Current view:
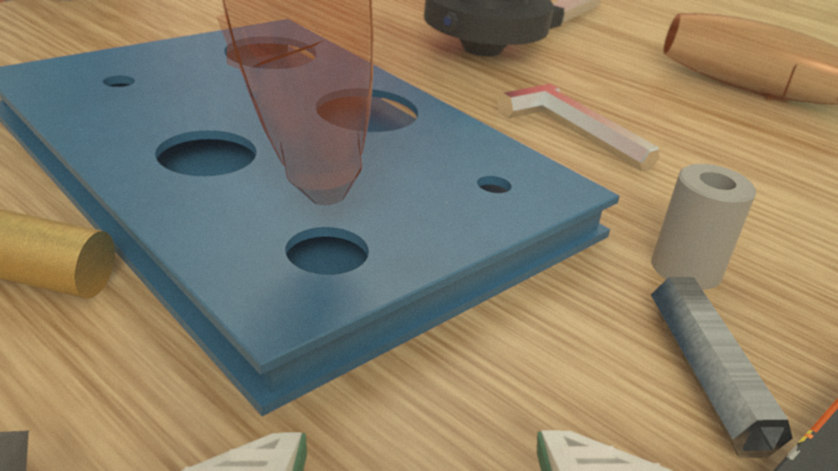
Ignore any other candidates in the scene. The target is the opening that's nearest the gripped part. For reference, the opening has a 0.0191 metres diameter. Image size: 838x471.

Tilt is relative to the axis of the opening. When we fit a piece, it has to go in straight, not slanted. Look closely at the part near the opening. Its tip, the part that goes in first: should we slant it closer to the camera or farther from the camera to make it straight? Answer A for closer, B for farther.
A
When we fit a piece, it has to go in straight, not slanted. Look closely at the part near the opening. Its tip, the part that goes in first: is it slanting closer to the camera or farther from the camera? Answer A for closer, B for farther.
B
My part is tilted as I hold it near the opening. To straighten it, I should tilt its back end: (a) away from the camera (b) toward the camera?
a
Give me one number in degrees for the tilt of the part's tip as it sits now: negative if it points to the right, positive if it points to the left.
-9°
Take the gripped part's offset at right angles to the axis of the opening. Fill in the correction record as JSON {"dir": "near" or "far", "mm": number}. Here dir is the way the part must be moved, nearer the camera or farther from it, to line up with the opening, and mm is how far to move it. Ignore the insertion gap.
{"dir": "near", "mm": 4}
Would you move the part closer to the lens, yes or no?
Yes
